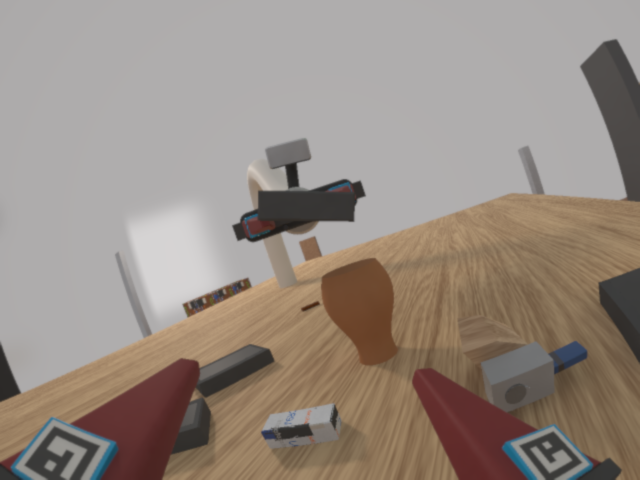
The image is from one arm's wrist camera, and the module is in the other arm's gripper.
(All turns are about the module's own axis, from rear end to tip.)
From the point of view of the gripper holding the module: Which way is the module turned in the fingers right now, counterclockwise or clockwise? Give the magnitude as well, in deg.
counterclockwise, 20 degrees
